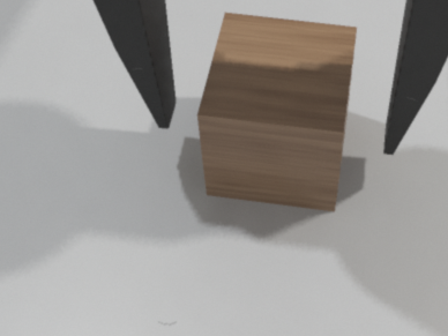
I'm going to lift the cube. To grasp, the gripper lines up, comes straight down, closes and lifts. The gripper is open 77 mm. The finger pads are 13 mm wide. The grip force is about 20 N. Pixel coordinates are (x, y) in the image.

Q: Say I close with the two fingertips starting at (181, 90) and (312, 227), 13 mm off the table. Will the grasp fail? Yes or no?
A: Yes
